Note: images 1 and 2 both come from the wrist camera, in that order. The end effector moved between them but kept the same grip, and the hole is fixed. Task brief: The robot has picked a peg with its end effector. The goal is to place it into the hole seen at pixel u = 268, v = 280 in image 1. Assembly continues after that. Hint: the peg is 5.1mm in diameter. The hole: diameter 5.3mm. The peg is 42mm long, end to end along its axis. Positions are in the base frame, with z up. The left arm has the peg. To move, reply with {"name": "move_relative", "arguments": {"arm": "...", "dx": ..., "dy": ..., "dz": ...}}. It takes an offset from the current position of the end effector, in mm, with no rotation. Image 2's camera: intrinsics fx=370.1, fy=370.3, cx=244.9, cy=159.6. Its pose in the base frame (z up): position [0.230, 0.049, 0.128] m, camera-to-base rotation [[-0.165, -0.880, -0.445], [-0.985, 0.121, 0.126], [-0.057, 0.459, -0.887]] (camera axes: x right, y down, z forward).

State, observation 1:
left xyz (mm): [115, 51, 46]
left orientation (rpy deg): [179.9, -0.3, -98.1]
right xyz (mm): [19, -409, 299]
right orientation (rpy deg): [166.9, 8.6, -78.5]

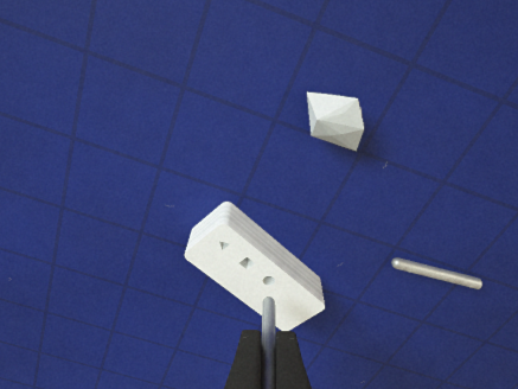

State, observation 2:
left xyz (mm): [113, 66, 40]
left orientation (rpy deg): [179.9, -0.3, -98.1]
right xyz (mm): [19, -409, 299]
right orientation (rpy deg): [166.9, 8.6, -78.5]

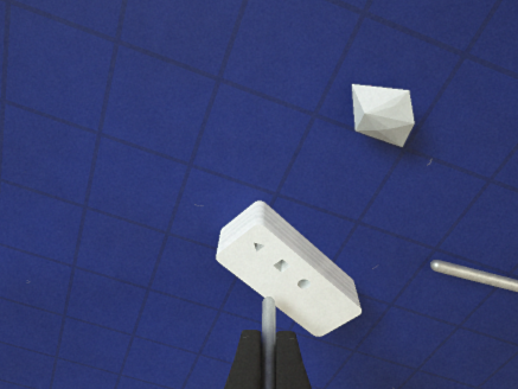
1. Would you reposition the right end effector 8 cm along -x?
{"name": "move_relative", "arguments": {"arm": "right", "dx": -80, "dy": 0, "dz": 0}}
